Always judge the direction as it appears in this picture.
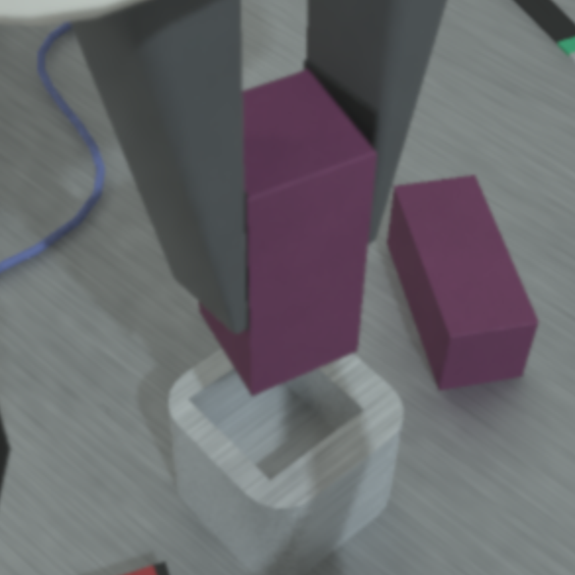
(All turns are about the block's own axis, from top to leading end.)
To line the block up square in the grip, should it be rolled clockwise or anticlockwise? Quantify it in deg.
Anticlockwise, 14°
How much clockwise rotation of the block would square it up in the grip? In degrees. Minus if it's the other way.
-14
